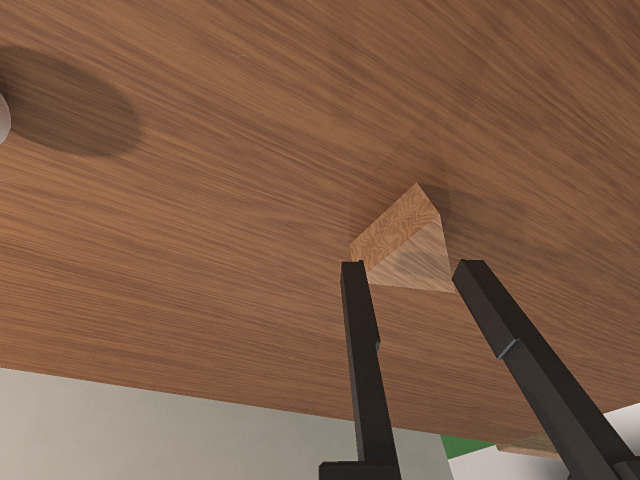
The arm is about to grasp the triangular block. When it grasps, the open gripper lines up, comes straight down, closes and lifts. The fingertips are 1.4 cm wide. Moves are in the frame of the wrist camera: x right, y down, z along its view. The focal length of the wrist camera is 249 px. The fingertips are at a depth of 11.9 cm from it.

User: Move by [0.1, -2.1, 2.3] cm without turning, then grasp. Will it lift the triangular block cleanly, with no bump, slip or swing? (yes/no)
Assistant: no

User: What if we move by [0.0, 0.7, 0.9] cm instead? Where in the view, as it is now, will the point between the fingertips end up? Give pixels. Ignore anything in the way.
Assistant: [402, 280]

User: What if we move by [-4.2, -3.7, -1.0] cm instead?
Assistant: [321, 187]

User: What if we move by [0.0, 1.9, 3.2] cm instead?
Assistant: [389, 294]
